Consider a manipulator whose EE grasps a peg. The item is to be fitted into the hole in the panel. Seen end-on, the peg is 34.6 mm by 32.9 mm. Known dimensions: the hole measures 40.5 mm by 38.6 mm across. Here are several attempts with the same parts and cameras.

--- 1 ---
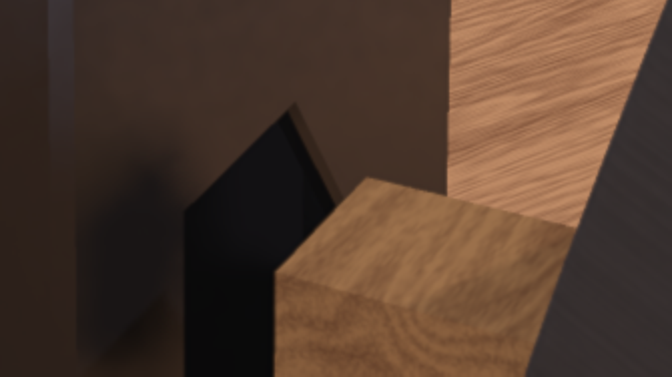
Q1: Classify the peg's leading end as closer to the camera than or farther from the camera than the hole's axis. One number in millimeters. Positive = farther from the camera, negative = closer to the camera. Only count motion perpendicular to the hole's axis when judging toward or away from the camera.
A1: -5
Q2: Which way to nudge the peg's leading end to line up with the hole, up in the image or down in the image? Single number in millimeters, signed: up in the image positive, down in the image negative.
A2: 4
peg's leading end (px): (340, 318)
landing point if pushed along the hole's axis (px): (237, 290)
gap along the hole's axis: 15 mm

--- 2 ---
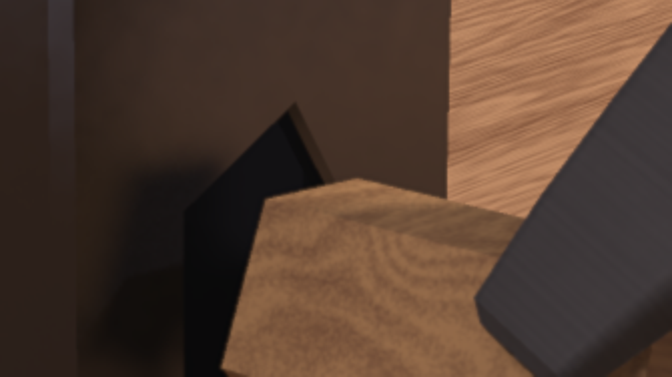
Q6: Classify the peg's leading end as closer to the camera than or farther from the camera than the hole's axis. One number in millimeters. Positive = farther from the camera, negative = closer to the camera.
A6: -6
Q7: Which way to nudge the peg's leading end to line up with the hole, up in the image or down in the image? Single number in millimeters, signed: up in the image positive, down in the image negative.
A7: 3
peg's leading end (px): (302, 301)
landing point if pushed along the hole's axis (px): (234, 283)
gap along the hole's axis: 10 mm

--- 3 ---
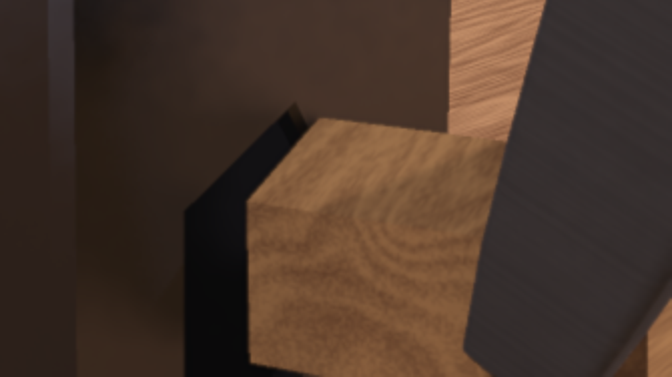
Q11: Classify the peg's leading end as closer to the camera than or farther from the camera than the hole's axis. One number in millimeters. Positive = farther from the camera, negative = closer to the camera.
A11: 5
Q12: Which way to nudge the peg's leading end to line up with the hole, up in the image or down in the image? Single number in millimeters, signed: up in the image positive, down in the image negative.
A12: -3
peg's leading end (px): (302, 253)
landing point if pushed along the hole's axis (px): (290, 250)
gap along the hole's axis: 2 mm

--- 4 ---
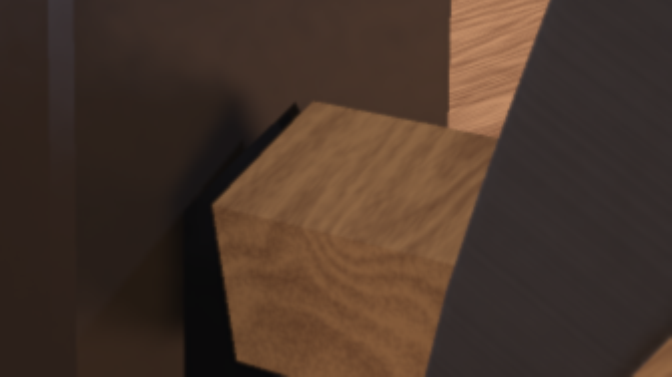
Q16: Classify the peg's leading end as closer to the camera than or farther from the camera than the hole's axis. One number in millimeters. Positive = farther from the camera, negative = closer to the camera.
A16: -3
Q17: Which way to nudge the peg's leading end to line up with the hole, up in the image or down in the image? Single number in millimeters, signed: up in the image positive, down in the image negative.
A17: -5
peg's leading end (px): (302, 240)
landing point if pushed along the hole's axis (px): (260, 229)
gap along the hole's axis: 6 mm

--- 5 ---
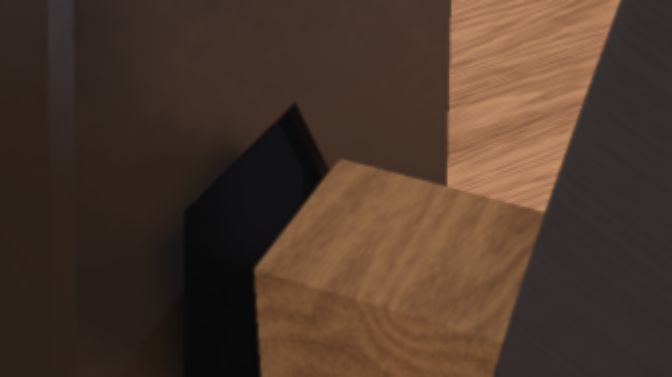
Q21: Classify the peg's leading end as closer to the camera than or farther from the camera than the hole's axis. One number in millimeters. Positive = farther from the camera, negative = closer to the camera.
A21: 3
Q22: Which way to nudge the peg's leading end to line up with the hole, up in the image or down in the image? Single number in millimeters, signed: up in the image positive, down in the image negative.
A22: 1
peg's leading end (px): (322, 294)
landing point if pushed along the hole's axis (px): (274, 281)
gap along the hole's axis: 7 mm

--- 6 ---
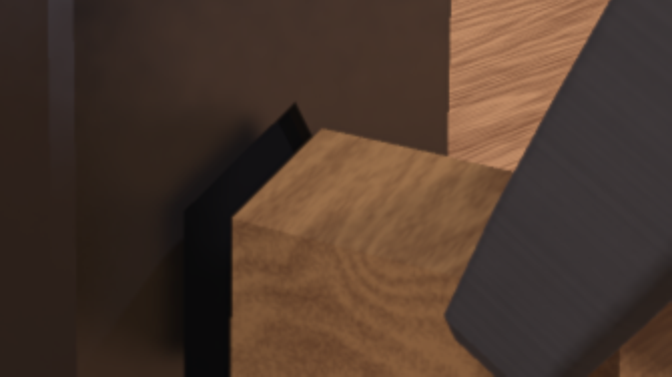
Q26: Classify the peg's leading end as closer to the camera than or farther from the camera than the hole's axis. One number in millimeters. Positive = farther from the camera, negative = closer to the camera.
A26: -1
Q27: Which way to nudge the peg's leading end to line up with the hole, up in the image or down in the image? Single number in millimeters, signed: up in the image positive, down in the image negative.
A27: -2
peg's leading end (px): (296, 266)
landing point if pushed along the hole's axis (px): (262, 256)
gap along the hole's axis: 5 mm

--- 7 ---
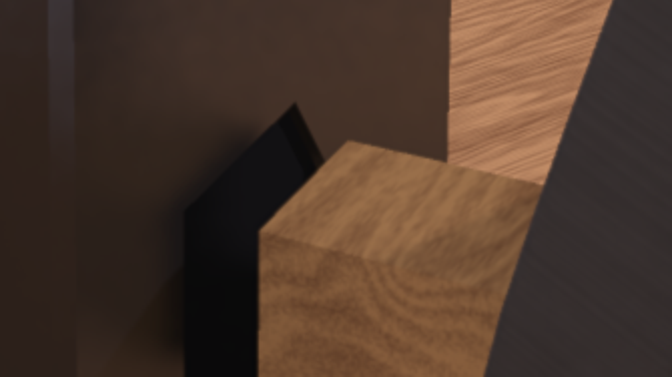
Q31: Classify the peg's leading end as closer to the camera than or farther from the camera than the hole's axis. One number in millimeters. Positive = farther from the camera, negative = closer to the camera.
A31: 2
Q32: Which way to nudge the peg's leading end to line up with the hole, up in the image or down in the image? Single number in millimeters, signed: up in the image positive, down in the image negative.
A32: -1
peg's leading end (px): (323, 277)
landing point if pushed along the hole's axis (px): (274, 264)
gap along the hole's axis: 7 mm
